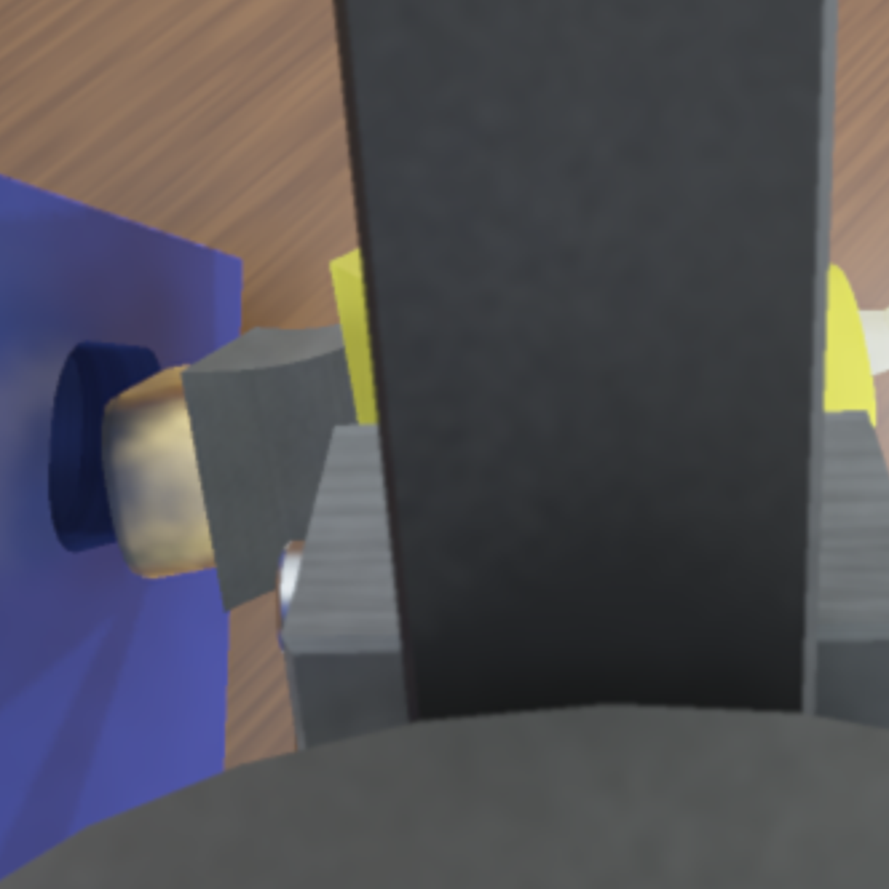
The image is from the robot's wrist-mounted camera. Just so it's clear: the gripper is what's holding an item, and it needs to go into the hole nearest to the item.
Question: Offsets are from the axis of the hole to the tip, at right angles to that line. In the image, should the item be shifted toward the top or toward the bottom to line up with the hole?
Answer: Toward the top
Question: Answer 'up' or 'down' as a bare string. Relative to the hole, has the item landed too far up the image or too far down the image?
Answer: down
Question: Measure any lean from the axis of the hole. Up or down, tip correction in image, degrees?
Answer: Up 11°
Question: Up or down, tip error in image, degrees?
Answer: Down 11°
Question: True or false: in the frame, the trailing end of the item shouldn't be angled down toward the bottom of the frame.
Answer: False
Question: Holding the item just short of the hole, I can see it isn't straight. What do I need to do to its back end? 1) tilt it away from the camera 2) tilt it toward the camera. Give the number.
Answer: 2
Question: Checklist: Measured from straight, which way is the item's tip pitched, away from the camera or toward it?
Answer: The tip is pitched 3° toward the camera.
